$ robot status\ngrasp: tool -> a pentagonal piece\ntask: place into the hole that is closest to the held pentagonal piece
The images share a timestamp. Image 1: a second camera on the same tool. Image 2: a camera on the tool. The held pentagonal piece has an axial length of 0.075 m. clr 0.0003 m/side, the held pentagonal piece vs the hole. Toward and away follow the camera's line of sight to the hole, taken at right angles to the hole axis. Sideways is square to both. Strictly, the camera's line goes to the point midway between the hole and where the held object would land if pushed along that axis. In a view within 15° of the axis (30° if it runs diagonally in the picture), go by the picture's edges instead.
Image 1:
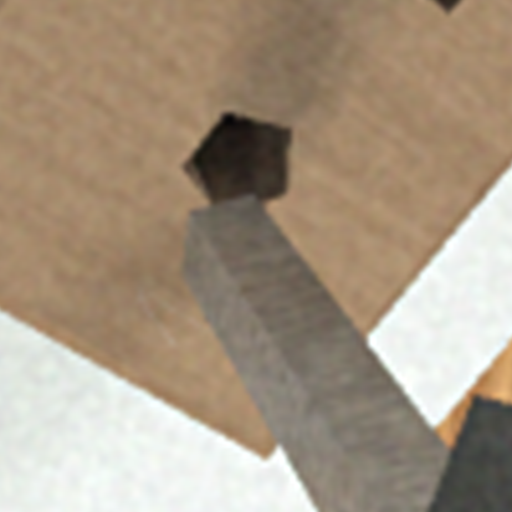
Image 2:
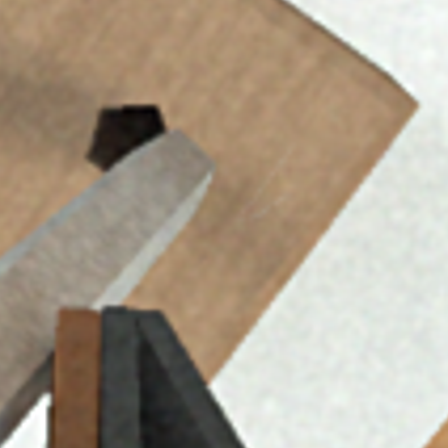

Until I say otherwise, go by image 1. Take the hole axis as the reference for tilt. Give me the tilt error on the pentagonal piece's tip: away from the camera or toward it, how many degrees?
Away from the camera, 7°
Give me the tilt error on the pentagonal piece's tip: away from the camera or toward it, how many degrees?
Away from the camera, 7°
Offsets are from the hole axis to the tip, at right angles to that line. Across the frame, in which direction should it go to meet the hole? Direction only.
right
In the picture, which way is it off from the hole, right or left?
left
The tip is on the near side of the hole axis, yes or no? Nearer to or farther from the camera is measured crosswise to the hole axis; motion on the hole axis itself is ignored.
No
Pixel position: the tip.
(230, 245)
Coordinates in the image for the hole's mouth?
(241, 164)
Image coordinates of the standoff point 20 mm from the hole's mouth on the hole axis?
(307, 284)
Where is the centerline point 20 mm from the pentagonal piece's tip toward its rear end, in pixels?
(295, 342)
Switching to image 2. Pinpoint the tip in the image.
(173, 171)
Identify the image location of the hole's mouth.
(130, 144)
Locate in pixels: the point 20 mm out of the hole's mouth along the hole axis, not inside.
(114, 180)
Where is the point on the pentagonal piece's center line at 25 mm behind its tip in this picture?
(114, 229)
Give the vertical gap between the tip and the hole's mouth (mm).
5
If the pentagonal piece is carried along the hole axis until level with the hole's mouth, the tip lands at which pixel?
(175, 162)
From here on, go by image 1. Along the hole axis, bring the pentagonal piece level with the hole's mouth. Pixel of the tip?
(215, 216)
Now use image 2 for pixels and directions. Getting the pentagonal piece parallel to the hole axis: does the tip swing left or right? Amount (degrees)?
7° left
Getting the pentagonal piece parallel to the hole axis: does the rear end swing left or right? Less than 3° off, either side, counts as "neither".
Right
